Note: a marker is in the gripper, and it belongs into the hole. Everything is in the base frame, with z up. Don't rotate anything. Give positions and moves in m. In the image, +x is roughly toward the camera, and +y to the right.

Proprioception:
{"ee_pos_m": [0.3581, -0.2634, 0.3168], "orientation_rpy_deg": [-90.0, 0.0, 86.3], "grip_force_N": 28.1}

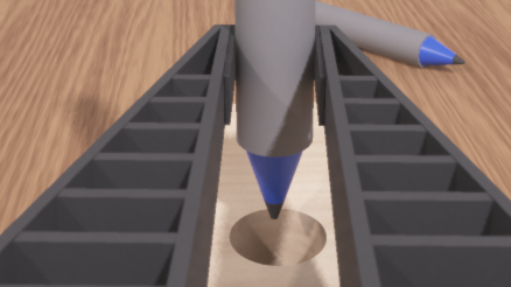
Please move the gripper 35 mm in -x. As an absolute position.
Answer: [0.3231, -0.2634, 0.3168]
